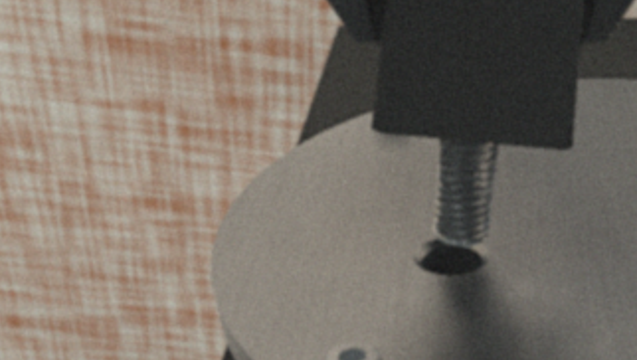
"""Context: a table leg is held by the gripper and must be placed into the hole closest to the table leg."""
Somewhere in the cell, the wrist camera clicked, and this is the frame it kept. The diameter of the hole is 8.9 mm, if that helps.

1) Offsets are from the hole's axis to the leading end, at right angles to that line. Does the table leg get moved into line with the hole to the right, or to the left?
left

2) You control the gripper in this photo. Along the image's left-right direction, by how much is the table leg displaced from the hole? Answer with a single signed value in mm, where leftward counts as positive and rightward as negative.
-1 mm

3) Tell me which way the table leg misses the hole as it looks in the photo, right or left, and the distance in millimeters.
Right, 1 millimeter

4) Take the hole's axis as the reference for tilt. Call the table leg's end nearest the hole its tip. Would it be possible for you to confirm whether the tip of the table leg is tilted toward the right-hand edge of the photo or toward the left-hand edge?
It is tilted toward the left-hand edge.

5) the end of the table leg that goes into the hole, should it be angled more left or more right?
right

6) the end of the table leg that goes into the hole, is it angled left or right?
left
